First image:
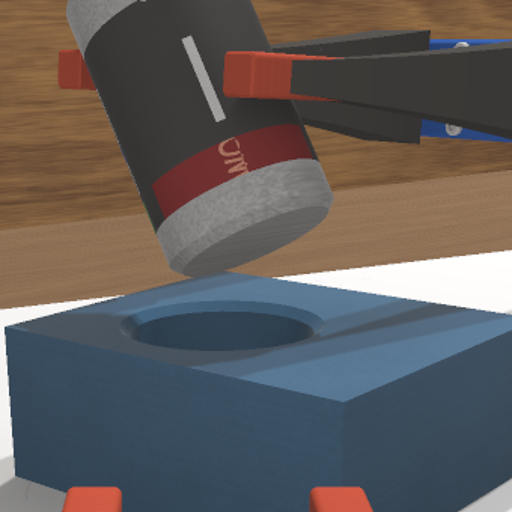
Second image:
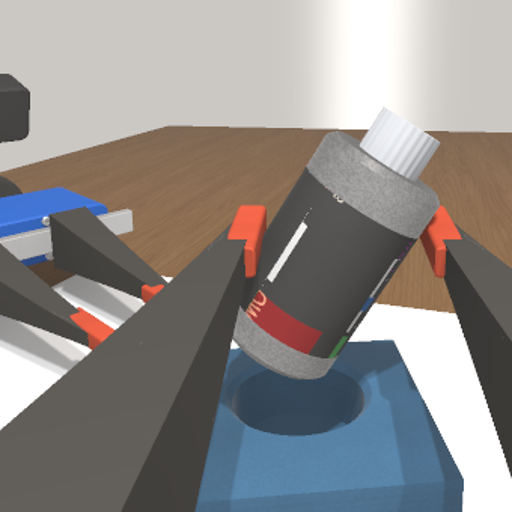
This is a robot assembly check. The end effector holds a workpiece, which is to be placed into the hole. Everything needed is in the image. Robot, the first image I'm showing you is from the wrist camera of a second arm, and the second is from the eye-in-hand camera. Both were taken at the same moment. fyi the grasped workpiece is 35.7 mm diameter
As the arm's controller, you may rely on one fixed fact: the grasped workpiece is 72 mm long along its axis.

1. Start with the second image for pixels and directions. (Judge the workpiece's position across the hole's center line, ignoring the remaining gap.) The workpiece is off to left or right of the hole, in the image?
Left
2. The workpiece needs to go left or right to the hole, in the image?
Right
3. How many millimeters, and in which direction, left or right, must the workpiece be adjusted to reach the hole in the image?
7.6 mm, right
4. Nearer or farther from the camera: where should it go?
farther
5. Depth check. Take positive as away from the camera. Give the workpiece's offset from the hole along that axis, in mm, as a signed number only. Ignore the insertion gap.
-2.1
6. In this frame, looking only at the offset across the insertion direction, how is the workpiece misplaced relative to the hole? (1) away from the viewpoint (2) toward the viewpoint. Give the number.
2
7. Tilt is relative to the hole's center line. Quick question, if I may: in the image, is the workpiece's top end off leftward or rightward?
It is off 31.8° rightward.
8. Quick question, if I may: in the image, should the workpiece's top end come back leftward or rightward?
It should come back 31.8° leftward.
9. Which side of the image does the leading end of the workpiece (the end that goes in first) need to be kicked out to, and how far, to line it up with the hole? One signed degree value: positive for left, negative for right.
-31.8°
